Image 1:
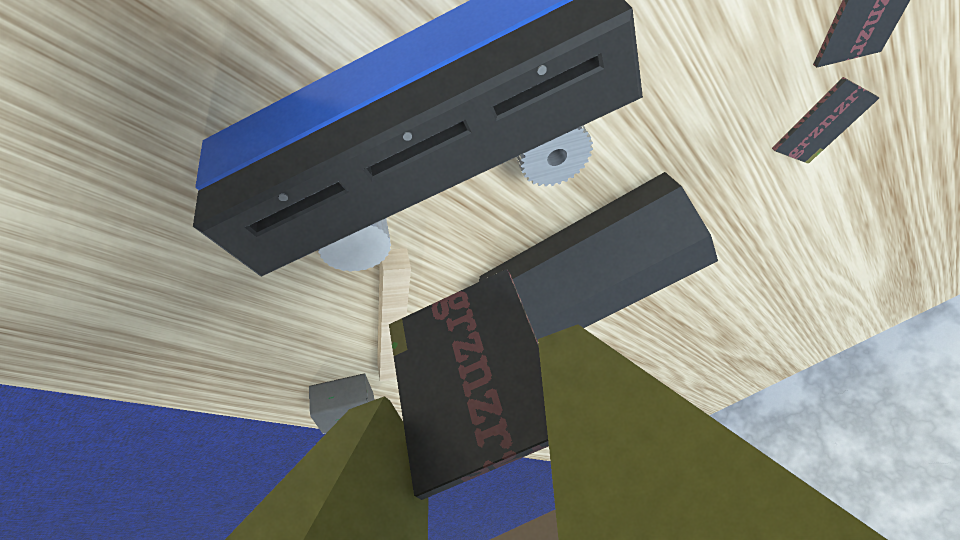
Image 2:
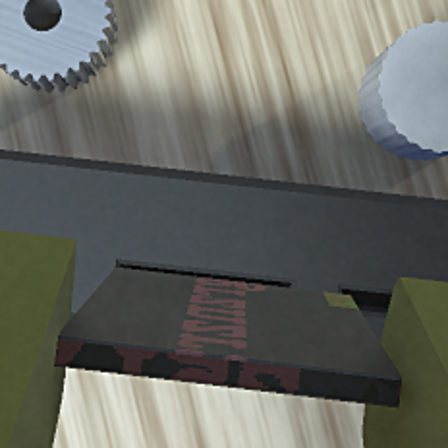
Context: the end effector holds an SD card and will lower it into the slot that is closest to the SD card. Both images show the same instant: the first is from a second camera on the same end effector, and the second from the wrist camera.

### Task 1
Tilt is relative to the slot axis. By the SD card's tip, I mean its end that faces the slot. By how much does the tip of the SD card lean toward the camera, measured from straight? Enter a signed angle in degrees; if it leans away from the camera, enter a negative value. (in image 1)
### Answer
-6.5°

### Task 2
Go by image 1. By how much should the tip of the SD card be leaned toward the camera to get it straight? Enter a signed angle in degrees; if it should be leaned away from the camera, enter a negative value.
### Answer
6.5°

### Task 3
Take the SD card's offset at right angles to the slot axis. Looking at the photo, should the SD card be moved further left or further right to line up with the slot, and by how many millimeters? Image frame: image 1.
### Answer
Further right, 1.4 mm

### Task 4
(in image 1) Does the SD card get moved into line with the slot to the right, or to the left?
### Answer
right

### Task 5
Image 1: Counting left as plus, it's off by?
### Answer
1.4 mm

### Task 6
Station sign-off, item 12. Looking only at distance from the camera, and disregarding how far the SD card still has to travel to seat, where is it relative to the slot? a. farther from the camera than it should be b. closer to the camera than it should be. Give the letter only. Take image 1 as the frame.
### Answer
a

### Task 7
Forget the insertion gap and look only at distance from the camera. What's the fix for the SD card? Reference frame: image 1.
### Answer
Move it toward the camera.
